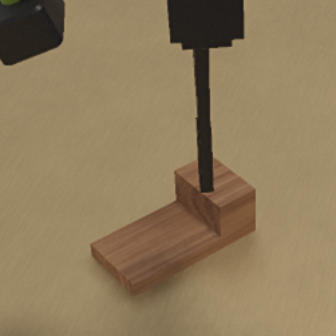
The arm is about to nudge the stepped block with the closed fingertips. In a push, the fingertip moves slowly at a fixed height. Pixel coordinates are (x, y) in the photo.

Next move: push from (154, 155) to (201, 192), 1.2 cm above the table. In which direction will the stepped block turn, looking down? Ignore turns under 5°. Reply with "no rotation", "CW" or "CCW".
CW

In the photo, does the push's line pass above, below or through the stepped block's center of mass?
Above it

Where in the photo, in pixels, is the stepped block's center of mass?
(191, 218)
